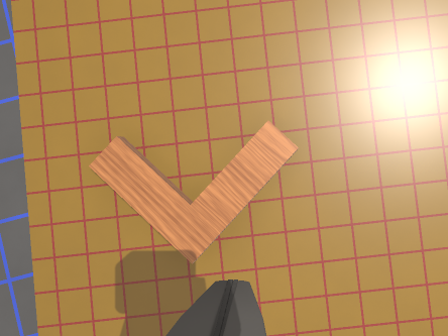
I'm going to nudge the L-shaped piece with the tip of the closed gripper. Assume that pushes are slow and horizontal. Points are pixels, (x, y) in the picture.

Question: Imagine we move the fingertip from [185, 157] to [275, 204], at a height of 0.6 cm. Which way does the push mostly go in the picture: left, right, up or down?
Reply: right

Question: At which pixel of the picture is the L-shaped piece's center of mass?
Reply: [196, 188]

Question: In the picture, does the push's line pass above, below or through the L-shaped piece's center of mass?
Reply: Above it

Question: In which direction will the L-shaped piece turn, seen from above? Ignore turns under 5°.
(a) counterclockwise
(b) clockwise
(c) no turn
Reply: b
